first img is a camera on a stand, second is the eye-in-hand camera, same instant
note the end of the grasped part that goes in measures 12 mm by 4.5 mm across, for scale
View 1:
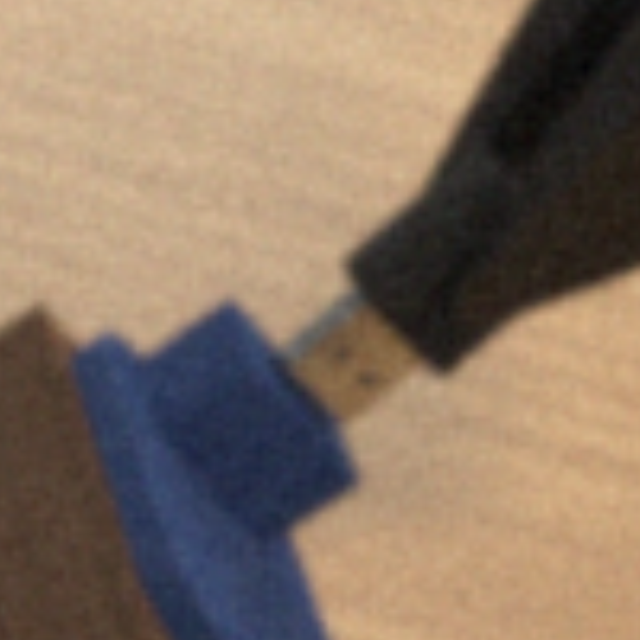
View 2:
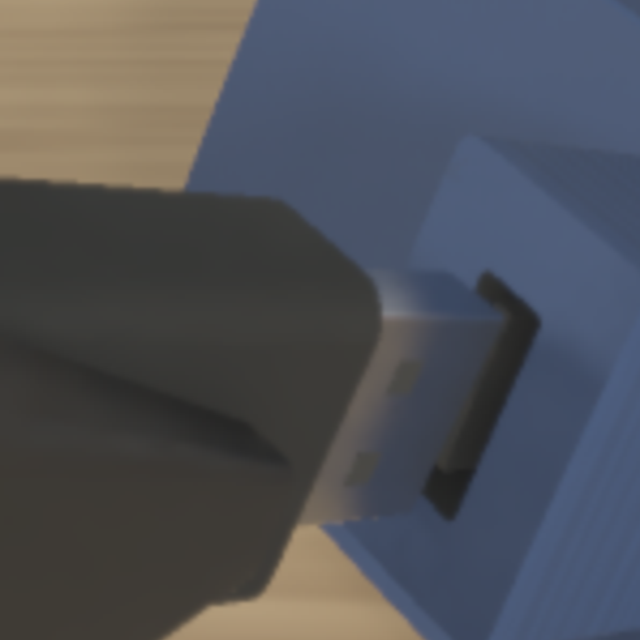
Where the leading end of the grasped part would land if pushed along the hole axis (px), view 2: (453, 393)
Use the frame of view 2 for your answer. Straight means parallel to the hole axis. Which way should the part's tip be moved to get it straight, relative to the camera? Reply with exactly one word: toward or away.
toward
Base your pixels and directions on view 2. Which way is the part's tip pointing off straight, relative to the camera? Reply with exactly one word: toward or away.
away
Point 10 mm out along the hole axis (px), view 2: (315, 400)
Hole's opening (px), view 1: (296, 390)
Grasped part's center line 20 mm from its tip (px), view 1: (442, 277)
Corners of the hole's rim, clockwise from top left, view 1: (262, 344), (321, 410), (330, 435), (271, 369)
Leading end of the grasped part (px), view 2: (430, 394)
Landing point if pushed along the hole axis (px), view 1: (300, 397)
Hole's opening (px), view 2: (467, 397)
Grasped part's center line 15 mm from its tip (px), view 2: (215, 402)
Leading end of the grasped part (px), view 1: (311, 389)
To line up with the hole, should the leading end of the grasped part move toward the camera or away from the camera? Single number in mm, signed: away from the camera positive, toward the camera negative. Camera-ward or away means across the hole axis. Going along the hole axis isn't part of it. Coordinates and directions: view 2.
-1.0
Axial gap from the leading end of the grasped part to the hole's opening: 1.6 mm
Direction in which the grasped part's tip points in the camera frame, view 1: [-0.75, 0.63, 0.20]
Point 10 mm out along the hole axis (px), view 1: (366, 342)
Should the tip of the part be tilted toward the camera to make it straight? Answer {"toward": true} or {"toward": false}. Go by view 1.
{"toward": false}
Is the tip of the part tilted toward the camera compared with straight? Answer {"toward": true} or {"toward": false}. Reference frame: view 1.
{"toward": true}
